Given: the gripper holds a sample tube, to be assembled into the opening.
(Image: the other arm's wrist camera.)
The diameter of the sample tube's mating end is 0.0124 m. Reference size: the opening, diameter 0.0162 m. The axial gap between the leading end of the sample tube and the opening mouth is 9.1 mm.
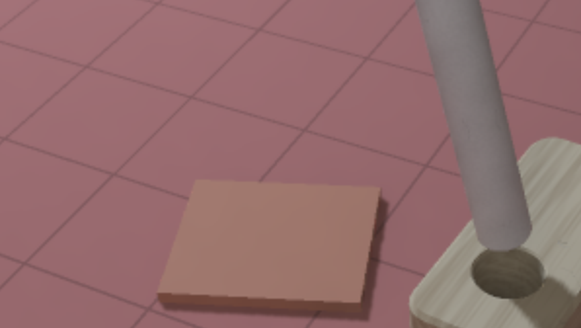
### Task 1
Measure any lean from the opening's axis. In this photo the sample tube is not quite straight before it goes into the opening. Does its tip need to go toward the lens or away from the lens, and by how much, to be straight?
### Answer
Away from the lens, 3°
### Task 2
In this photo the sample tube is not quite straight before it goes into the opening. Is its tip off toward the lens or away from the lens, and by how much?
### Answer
Toward the lens, 3°
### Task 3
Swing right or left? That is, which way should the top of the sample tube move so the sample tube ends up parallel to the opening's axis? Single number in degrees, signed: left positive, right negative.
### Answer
-12
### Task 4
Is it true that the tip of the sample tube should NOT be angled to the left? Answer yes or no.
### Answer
no
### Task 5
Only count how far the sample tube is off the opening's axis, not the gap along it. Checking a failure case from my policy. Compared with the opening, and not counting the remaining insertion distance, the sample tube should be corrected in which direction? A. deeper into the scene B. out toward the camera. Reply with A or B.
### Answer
B
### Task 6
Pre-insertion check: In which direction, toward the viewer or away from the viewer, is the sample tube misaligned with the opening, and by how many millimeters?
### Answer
Away from the viewer, 2.4 mm
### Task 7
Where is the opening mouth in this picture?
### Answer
(509, 271)
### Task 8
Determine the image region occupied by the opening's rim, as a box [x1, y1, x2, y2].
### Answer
[473, 246, 545, 297]
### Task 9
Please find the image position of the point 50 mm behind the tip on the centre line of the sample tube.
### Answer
(458, 45)
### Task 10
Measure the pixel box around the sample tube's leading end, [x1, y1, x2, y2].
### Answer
[480, 218, 530, 251]
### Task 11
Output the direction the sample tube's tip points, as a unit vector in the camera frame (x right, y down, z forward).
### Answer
[0.24, 0.79, 0.57]
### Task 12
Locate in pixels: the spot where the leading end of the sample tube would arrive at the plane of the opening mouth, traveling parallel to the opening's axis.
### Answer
(504, 264)
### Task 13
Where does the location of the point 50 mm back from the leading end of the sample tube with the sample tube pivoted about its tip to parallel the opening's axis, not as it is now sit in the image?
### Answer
(509, 49)
